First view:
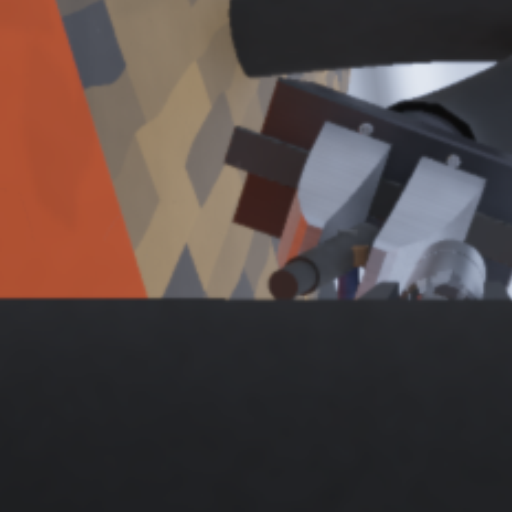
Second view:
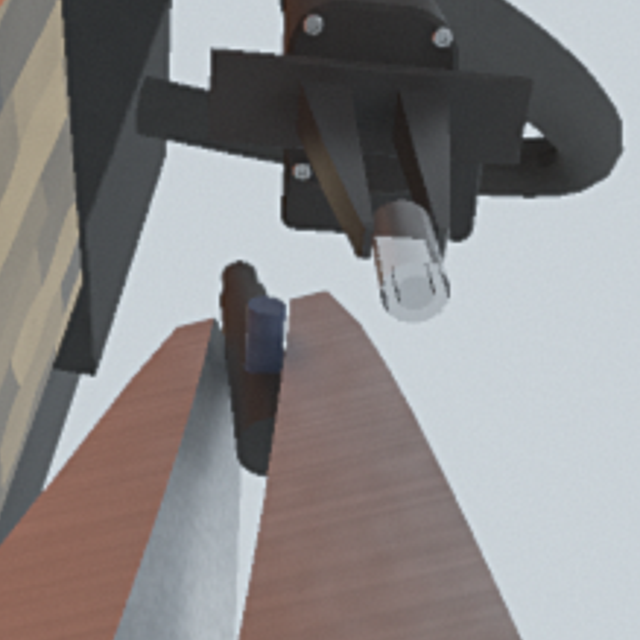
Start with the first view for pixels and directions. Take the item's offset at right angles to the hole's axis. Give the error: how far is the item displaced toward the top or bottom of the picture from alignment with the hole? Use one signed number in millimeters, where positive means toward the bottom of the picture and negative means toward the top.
+3 mm
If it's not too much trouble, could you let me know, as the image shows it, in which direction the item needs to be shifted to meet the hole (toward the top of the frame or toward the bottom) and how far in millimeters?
Toward the top of the frame, 3 mm
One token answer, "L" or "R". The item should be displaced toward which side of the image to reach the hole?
R
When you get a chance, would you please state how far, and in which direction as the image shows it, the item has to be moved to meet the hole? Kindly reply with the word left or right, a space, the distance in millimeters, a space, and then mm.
right 32 mm
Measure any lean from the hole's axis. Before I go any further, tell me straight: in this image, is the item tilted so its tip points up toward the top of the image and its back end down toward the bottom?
Yes
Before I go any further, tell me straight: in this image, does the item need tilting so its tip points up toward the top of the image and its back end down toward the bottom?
No
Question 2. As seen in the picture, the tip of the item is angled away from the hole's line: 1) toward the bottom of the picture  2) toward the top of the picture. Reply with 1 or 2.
2
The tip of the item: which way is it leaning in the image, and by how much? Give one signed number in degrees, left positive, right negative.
7°
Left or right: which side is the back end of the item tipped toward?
Right
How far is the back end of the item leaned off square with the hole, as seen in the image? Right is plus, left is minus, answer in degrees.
7°
